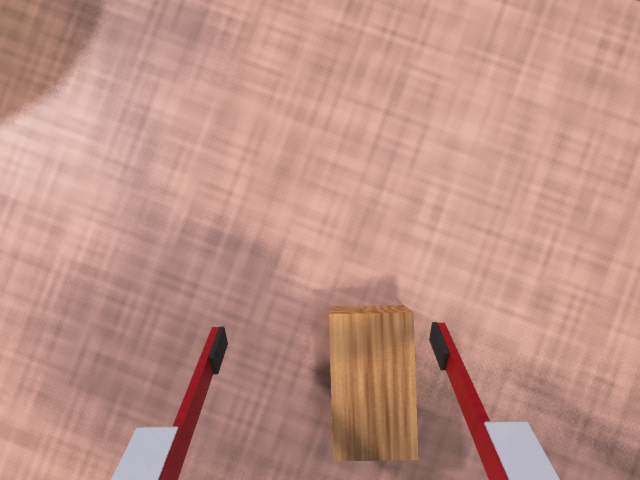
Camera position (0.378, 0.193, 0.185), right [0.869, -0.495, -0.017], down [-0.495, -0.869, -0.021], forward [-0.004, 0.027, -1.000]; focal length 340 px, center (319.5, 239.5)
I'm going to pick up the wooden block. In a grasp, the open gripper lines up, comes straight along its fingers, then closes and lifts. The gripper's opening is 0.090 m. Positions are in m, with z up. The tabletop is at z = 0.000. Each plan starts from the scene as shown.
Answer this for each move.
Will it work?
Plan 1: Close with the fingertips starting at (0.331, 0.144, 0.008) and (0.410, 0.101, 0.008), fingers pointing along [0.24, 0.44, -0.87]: Yes
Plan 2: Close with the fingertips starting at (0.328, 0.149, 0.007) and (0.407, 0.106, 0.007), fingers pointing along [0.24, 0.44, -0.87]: Yes
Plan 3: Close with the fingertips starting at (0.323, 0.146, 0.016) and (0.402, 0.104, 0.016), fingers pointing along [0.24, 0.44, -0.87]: Yes
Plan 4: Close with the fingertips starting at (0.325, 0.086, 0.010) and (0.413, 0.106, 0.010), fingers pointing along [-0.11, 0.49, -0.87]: No
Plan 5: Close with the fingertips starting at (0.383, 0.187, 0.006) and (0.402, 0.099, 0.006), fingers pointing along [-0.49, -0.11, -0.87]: No
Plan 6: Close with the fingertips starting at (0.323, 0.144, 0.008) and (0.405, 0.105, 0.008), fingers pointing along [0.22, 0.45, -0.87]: Yes
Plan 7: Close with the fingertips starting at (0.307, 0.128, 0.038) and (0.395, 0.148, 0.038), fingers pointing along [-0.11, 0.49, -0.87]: No
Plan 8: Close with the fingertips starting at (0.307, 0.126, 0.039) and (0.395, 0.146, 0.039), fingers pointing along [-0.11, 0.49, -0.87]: No
